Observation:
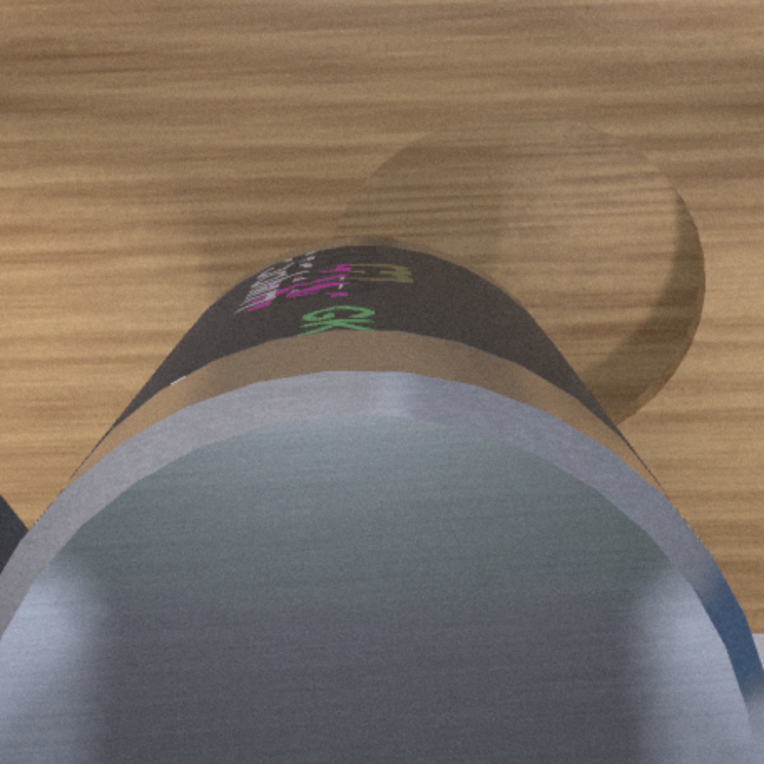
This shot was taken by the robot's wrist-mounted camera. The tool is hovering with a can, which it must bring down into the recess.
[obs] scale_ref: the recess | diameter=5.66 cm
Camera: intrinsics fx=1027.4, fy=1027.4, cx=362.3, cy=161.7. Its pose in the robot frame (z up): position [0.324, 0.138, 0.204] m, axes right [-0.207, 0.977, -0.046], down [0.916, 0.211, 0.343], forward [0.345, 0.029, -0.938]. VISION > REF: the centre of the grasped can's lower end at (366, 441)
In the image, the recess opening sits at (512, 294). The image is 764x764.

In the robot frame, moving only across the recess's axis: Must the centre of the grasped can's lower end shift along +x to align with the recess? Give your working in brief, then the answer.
Move right ≈ 20.3 mm, along [-0.29, 0.96, 0.00]
Move farther from the camera ≈ -0.1 mm, along [0.96, 0.29, 0.00]
x: 20.3 × -0.29 + -0.1 × 0.96 = -6.0 mm
Answer: no
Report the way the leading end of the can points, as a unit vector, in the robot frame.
[0.29, 0.02, -0.96]
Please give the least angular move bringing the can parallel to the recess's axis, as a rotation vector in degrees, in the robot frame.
[-1, 17, 0]
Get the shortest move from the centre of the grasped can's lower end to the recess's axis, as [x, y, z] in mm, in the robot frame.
[-5.9, 19.5, 0.0]
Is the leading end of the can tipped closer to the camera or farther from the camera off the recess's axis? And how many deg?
16° farther
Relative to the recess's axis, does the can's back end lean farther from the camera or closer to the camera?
closer
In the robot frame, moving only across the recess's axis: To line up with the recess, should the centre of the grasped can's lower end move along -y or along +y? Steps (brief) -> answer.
Move right ≈ 20.3 mm, along [-0.29, 0.96, 0.00]
Move farther from the camera ≈ -0.1 mm, along [0.96, 0.29, 0.00]
y: 20.3 × 0.96 + -0.1 × 0.29 = 19.5 mm
Answer: +y
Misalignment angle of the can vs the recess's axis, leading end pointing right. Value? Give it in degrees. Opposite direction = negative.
-3
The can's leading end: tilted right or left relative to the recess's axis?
left
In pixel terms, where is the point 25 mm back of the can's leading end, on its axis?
(365, 528)
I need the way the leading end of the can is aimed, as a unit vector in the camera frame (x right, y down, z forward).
[0.01, -0.06, 1.00]
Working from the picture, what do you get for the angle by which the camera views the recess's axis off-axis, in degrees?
28
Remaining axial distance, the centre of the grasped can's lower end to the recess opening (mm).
35.0 mm
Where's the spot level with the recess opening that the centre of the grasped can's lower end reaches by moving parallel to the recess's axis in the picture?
(376, 302)
